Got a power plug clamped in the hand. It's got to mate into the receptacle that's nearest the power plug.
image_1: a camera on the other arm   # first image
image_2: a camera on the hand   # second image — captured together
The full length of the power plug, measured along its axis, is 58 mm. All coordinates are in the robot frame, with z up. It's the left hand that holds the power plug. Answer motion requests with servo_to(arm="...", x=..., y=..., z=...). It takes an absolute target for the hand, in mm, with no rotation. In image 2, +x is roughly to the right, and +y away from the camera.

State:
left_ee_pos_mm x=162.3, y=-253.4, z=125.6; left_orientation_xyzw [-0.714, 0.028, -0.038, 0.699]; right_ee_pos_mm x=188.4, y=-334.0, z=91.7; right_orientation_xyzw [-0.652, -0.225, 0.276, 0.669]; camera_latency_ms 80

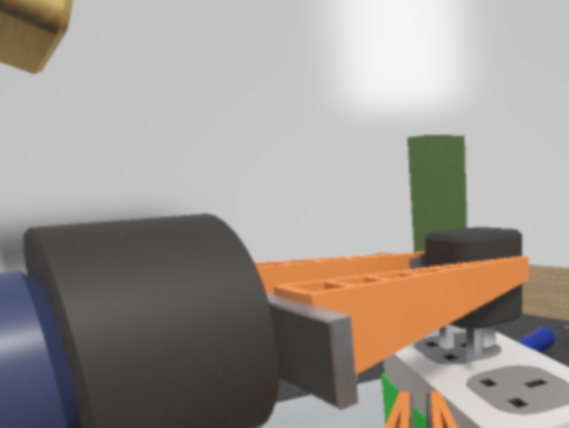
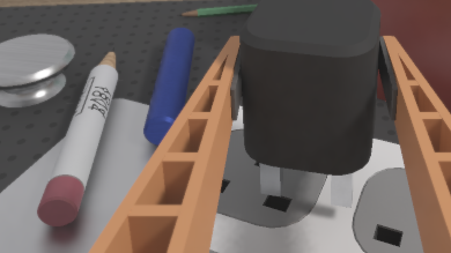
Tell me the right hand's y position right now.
-334.0
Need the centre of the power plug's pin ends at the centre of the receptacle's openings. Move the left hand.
servo_to(arm="left", x=144.7, y=-245.5, z=120.6)
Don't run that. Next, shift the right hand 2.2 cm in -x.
servo_to(arm="right", x=166.4, y=-334.0, z=91.7)
